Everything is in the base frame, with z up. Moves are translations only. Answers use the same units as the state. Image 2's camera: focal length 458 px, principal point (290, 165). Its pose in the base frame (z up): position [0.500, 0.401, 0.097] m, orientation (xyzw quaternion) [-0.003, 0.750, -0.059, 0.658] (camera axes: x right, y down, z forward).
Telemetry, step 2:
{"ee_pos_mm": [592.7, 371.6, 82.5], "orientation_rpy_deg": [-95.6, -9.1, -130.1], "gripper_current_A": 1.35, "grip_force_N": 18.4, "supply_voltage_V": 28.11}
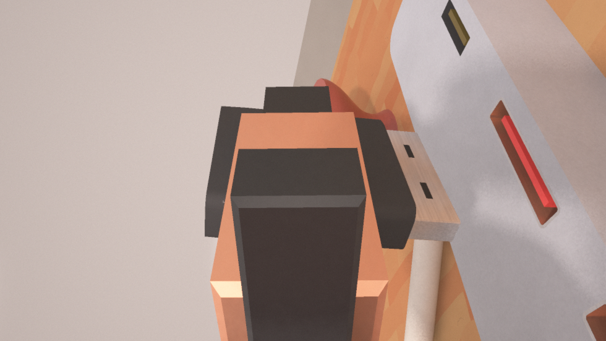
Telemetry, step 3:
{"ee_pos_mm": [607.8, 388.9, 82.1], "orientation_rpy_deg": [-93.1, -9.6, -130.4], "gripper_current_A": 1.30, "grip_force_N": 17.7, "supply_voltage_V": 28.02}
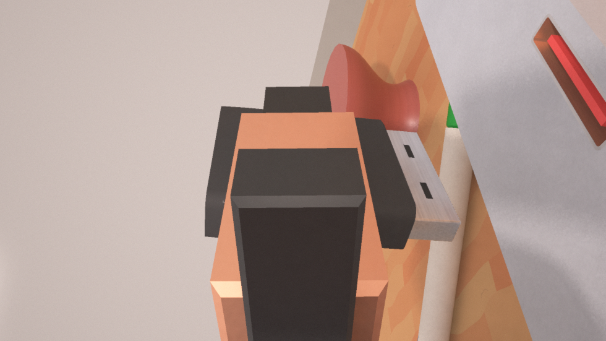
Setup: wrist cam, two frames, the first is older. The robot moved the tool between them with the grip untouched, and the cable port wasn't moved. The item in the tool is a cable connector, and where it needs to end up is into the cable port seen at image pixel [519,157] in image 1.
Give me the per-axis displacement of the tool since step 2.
[15.1, 17.3, -0.4]

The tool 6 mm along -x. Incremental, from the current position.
[-6.0, 0.0, 0.0]
